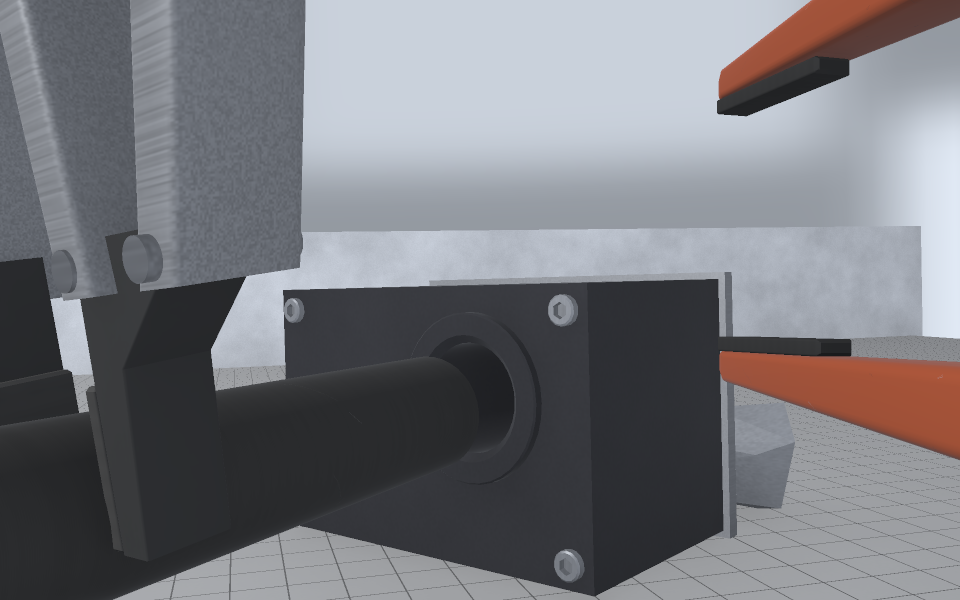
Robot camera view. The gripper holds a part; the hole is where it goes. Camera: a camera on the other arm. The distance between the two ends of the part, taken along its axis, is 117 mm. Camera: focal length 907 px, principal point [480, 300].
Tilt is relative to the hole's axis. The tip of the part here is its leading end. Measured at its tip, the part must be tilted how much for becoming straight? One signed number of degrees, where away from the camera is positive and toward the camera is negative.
-13°
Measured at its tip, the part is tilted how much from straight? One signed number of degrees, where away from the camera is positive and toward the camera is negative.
+13°
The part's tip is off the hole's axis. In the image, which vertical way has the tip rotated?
Up
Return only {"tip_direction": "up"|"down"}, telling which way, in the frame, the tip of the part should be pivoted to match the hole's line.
{"tip_direction": "down"}
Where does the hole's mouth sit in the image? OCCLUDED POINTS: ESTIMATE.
[465, 398]
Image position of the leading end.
[433, 411]
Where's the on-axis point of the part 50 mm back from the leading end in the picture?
[281, 453]
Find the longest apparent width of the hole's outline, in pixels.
112 px
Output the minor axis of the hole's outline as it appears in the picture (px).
82 px
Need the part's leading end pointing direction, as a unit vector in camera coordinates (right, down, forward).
[0.45, -0.03, 0.89]
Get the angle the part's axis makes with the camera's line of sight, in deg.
31°
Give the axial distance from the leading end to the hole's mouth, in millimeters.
11.0 mm
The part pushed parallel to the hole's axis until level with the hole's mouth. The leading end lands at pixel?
[467, 405]
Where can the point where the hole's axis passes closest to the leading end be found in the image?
[431, 404]
